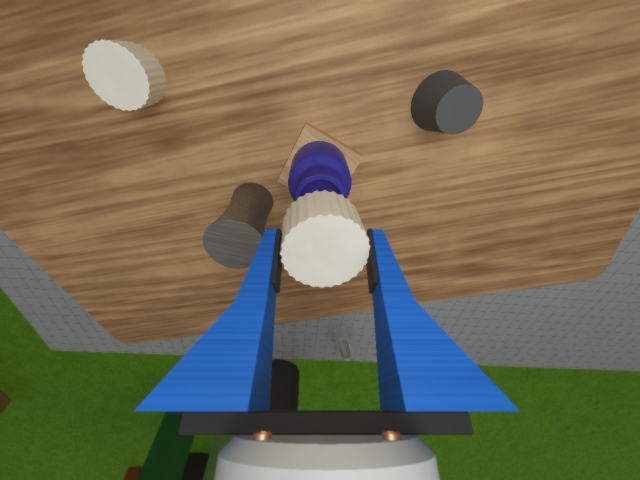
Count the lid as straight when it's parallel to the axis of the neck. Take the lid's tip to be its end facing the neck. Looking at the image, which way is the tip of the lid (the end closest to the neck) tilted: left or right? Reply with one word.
left
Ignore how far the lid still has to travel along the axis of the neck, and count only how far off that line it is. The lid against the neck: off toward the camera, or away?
toward the camera
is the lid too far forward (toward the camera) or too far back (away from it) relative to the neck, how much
too far forward, 7.2 mm
